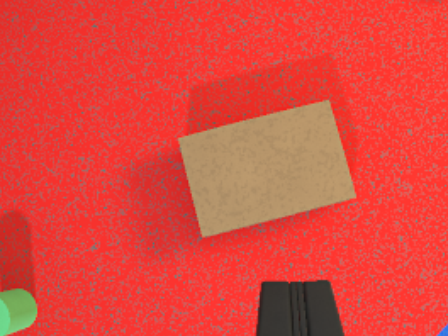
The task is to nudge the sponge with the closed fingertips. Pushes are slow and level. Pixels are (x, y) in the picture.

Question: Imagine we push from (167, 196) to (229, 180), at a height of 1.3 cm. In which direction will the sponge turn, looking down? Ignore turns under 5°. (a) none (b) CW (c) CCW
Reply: a
